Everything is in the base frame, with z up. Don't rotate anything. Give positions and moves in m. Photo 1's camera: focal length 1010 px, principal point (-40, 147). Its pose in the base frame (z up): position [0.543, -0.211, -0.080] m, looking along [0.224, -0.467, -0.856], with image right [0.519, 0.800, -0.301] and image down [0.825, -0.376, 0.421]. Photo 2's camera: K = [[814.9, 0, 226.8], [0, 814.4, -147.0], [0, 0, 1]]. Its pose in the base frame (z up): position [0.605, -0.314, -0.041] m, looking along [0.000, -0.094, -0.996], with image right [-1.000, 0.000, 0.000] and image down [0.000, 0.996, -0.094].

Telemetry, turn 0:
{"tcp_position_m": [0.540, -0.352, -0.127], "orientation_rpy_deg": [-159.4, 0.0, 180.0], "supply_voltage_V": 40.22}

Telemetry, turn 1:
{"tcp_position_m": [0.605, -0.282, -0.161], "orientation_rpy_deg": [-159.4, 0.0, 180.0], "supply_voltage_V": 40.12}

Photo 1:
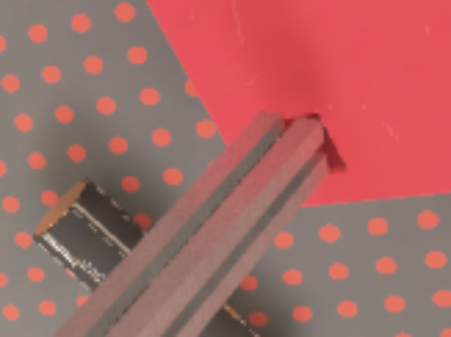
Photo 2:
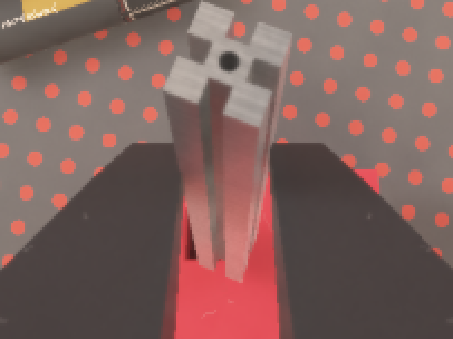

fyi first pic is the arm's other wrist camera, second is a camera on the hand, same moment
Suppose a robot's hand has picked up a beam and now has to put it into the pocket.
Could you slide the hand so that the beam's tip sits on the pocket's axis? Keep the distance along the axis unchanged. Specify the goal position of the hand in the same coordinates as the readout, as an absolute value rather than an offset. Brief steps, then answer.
Now at [0.605, -0.282, -0.161]
Move by [0.004, -0.004, -0.002]
x: 0.605 + 0.004 = 0.609
y: -0.282 - 0.004 = -0.286
z: -0.161 - 0.002 = -0.163
=> [0.609, -0.286, -0.163]

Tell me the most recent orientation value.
[-159.4, 0.0, 180.0]
